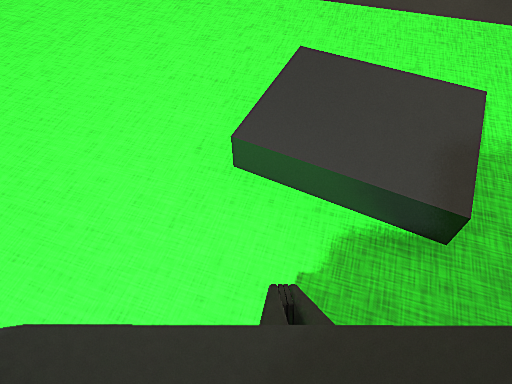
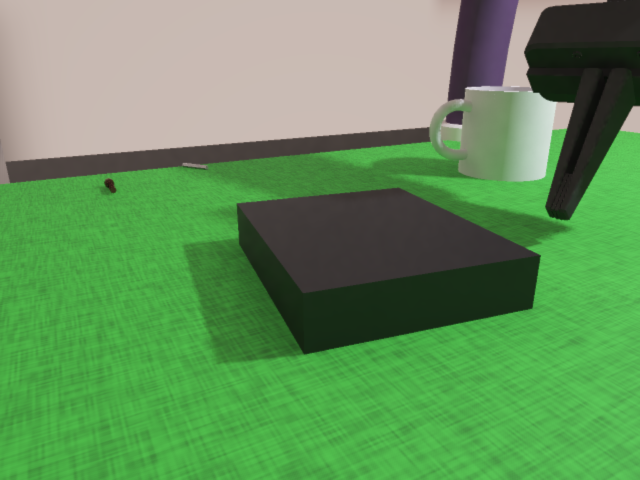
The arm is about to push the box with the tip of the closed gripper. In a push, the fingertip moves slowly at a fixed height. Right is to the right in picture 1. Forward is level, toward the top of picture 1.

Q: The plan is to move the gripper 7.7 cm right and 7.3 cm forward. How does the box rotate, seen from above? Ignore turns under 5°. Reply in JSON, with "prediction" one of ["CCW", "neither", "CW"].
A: {"prediction": "CCW"}

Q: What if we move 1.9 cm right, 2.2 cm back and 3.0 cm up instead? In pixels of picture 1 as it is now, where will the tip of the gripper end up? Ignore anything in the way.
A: (354, 336)

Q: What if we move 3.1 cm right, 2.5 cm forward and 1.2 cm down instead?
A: (342, 257)

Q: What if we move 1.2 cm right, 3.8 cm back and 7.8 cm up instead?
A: (393, 358)

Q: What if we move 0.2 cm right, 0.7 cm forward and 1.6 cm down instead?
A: (284, 295)

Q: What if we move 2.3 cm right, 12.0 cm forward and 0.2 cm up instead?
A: (309, 108)
